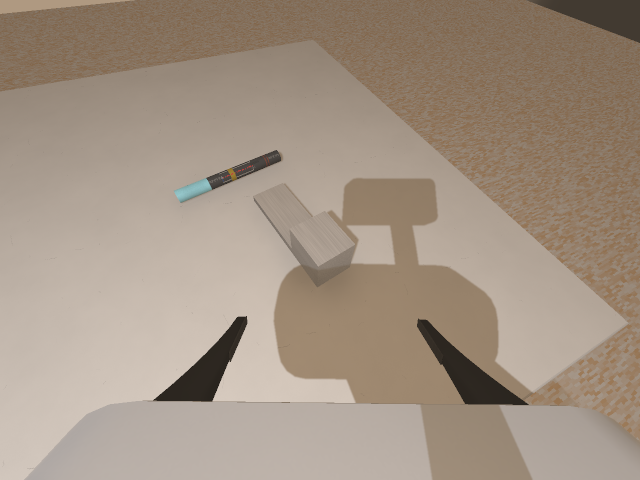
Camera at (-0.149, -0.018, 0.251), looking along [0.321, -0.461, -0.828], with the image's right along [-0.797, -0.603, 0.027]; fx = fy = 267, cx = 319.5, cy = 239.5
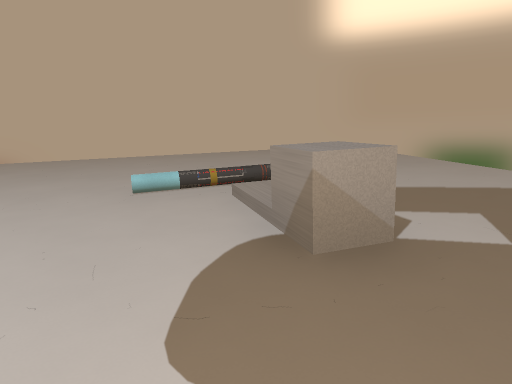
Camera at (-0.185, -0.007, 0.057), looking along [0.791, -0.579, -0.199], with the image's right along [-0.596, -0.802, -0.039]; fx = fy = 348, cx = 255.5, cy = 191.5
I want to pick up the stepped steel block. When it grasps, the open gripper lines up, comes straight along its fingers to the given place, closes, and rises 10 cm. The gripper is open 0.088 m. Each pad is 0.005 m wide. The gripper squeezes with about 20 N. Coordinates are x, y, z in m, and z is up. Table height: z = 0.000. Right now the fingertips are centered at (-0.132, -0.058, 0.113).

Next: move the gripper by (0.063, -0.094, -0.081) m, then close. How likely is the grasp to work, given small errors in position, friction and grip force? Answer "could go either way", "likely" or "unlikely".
could go either way

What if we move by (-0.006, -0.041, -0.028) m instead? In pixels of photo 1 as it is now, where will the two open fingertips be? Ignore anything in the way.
(306, 289) and (437, 291)

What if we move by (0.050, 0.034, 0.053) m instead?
(45, 263) and (295, 268)

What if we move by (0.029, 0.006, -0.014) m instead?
(209, 305) and (360, 307)

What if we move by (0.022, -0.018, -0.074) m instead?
(262, 313) and (371, 315)

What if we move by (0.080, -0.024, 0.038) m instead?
(160, 170) and (325, 174)

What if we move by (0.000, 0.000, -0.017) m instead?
(253, 329) and (407, 331)

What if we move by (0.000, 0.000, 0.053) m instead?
(217, 271) and (466, 276)
